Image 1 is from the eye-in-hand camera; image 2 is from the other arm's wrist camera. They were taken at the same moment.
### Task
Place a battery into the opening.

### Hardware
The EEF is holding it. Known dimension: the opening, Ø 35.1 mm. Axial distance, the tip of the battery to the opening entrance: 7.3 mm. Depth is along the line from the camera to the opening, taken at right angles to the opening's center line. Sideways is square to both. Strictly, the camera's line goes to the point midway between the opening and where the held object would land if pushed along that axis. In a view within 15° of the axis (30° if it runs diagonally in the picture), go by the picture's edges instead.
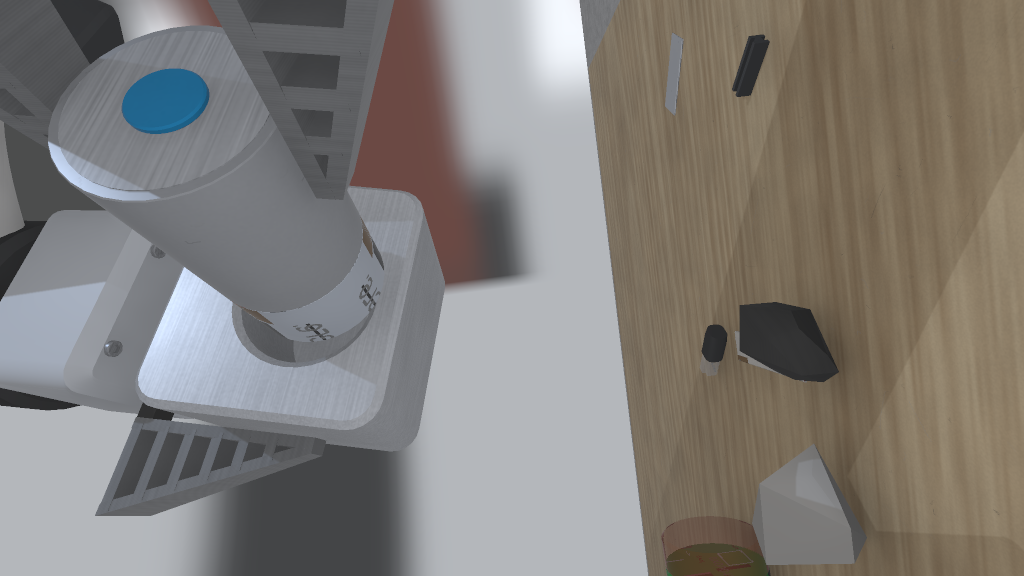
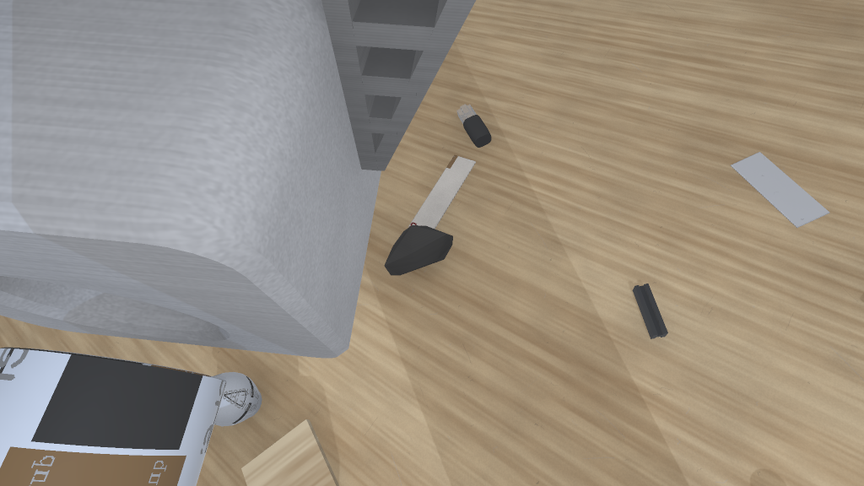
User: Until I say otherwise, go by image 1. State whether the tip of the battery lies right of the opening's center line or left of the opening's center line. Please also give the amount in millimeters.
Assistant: Right, 5.3 mm
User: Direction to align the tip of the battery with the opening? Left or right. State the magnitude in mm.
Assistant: Left, 5.3 mm
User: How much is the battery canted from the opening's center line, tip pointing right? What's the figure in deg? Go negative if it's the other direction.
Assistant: 0
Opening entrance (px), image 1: (305, 296)
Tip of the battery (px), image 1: (319, 280)
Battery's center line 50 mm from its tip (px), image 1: (211, 153)
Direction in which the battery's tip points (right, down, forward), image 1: [0.00, 0.42, 0.91]
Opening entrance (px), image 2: (108, 315)
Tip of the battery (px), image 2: (125, 366)
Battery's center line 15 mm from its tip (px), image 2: (86, 464)
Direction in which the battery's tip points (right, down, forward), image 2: [0.10, -0.90, 0.43]
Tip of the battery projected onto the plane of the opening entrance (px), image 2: (142, 324)
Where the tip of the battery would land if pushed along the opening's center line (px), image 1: (329, 291)
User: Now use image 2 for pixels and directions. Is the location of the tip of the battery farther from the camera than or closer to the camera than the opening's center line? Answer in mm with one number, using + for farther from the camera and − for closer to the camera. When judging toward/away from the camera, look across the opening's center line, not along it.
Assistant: +3.3
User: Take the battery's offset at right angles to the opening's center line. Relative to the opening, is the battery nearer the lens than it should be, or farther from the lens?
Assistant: Farther
